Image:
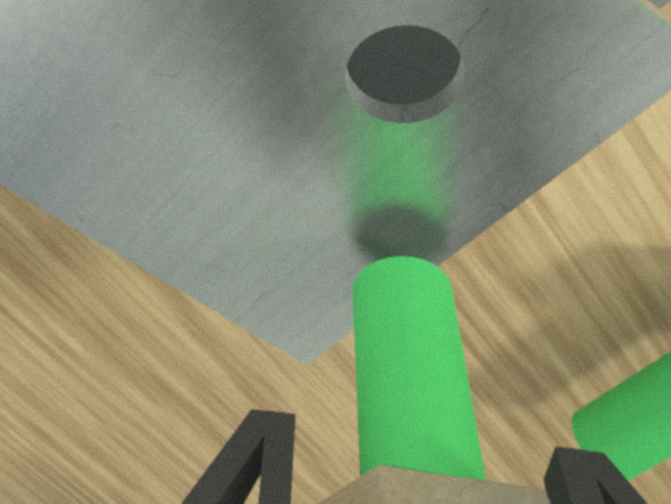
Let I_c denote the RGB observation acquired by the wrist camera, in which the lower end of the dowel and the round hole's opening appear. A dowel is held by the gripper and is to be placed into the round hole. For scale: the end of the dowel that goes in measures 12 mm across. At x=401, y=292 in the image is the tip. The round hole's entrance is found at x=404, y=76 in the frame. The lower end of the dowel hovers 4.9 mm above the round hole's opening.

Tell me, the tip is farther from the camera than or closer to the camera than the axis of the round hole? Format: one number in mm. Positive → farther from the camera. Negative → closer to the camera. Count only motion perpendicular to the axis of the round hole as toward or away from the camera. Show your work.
Tip at x=401, y=292, round hole at x=404, y=76
Gap along the axis ≈ 4.9 mm
Pushed straight in, it lands at x=399, y=263
Its miss has a component of 185.8 px farther from the camera
Scale that way ≈ 6.59 px/mm
Offset = 185.8 / 6.59 = 28.2 mm
Answer: +28.2

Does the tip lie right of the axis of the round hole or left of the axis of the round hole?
Left

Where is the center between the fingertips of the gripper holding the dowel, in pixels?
x=419, y=446

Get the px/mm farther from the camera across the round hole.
7.7

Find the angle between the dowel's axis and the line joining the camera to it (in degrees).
47 degrees
